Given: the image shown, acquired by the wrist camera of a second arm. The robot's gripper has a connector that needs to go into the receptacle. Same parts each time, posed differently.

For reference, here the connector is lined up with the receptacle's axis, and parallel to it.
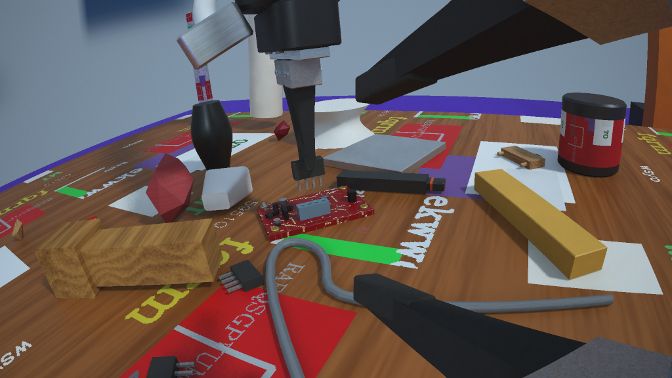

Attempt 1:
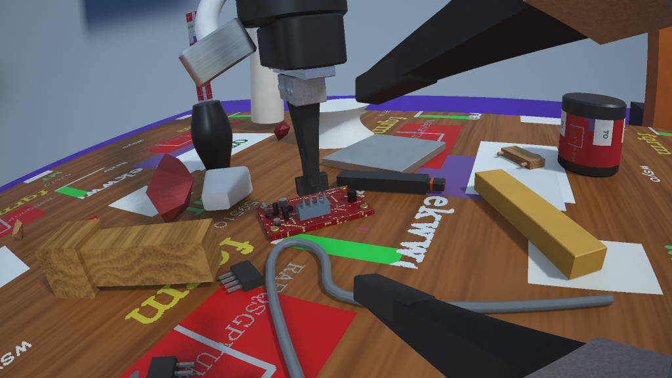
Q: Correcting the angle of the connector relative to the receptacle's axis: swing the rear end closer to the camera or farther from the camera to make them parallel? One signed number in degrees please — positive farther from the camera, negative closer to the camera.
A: 0
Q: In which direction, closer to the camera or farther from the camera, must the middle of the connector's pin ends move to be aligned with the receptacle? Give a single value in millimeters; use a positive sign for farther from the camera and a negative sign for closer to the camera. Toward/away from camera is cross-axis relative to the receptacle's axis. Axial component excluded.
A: 5
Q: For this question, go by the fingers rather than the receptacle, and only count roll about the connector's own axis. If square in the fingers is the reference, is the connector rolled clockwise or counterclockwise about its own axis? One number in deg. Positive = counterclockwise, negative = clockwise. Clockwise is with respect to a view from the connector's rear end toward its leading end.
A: 0
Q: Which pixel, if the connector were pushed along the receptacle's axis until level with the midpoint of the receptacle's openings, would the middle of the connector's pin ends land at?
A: [314, 205]

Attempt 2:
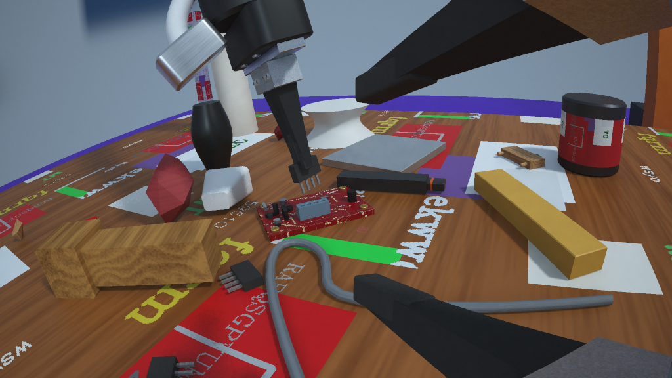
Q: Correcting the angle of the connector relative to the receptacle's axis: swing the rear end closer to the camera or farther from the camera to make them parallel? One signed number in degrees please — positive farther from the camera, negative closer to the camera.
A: -7
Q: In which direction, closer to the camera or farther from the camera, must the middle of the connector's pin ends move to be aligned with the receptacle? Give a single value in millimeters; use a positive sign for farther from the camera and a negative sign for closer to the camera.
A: 3
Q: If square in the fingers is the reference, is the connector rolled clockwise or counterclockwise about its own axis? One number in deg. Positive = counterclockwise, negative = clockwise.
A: 20
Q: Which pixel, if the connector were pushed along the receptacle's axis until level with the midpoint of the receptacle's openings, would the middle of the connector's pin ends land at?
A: [313, 204]

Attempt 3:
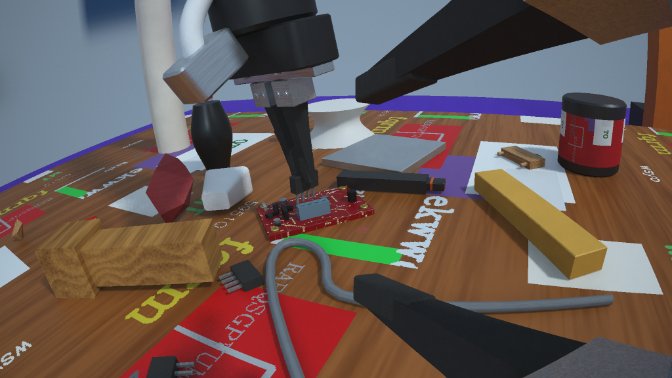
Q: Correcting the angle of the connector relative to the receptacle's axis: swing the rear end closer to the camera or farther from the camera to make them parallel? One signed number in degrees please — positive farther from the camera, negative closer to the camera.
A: 2
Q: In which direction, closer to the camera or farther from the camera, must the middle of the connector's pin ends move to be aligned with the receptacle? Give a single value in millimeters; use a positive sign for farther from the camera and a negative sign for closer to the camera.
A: -6
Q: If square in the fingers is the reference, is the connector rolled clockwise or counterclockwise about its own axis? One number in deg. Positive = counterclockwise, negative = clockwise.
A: 0
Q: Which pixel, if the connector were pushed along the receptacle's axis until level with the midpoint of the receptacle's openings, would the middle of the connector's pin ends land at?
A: [305, 200]

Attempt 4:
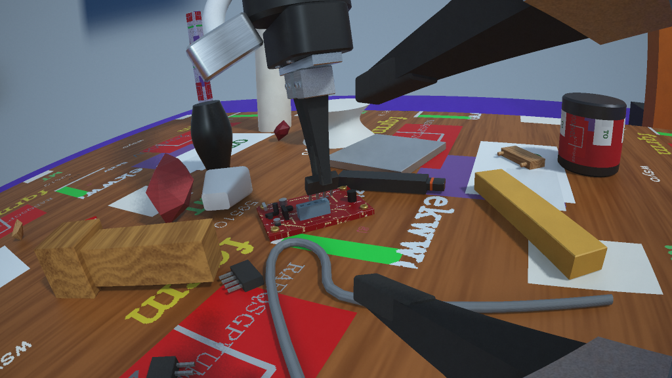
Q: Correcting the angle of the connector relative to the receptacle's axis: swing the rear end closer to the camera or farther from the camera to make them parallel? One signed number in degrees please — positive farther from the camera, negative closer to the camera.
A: 26
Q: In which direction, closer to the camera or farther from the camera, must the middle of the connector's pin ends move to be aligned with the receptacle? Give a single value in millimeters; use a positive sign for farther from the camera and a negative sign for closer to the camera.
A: 5
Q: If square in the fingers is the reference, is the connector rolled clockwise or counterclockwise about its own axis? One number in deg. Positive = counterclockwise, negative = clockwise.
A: 0
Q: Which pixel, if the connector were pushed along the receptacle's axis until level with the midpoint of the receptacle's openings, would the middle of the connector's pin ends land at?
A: [321, 204]

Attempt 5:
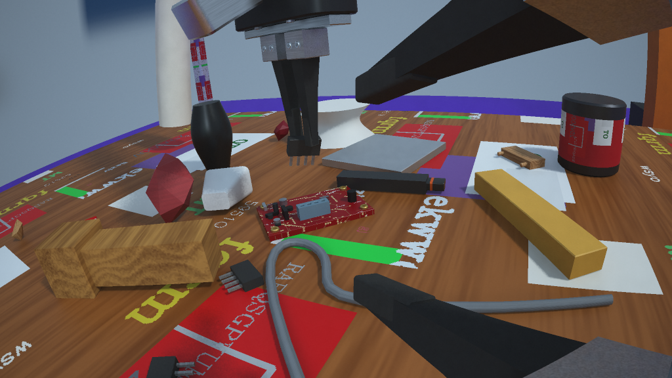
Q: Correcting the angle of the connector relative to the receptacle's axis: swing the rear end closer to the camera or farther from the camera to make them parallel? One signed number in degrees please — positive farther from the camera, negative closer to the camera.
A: 12
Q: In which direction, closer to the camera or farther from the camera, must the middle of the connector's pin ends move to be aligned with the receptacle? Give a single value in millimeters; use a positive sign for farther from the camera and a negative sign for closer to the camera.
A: 1
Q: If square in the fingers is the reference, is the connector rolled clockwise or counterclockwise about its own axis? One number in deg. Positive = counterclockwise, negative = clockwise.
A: -25
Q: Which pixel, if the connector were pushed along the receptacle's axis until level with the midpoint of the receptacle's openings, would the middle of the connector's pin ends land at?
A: [307, 204]

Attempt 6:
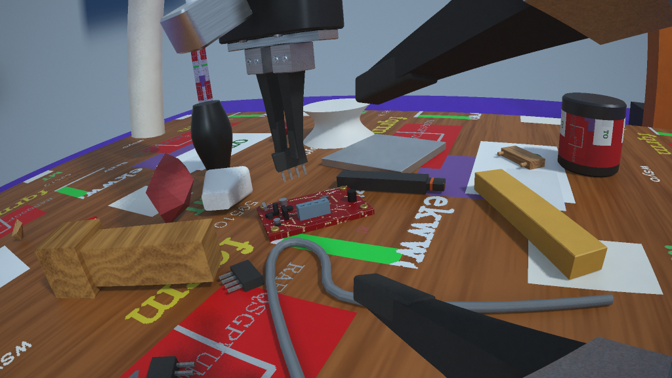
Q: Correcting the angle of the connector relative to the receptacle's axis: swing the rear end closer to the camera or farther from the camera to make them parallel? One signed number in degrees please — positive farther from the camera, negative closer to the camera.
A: 0
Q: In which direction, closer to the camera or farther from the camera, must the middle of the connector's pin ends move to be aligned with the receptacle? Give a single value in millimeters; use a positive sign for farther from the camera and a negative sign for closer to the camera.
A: 2
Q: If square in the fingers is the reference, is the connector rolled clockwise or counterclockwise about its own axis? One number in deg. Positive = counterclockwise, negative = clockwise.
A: -27
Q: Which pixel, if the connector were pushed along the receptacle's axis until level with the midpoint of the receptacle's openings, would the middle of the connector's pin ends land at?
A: [299, 206]

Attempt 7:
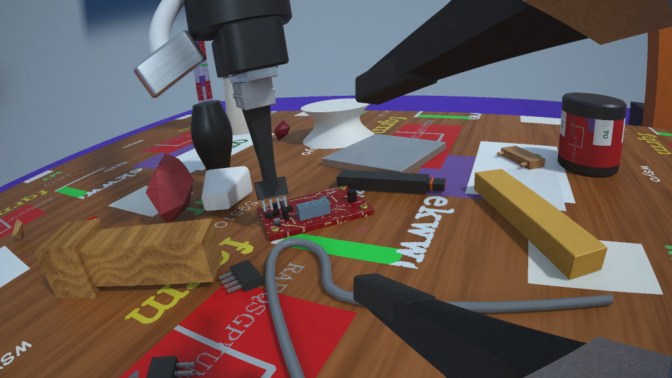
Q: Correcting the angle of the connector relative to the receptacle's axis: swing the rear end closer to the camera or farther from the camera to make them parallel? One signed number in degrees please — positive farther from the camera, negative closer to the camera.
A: -17
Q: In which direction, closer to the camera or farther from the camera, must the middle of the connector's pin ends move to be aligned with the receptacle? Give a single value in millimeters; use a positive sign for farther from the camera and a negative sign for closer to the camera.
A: 5
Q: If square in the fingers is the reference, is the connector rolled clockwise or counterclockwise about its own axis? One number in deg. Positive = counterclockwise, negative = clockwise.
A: 0
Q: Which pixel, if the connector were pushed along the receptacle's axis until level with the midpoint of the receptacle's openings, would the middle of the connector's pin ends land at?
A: [276, 211]
